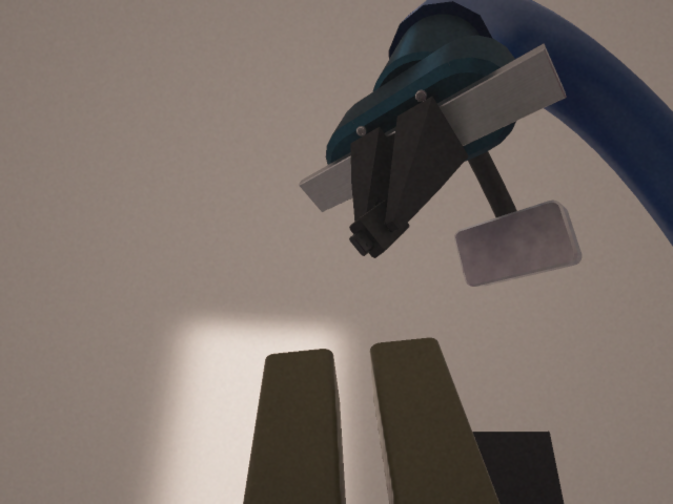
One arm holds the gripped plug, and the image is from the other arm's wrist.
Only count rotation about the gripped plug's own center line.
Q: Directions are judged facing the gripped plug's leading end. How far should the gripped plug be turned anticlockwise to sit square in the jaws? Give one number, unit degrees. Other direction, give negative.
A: -14
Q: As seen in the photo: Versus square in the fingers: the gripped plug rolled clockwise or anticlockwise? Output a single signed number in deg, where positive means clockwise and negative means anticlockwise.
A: -14
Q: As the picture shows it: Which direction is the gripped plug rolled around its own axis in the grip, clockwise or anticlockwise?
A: anticlockwise
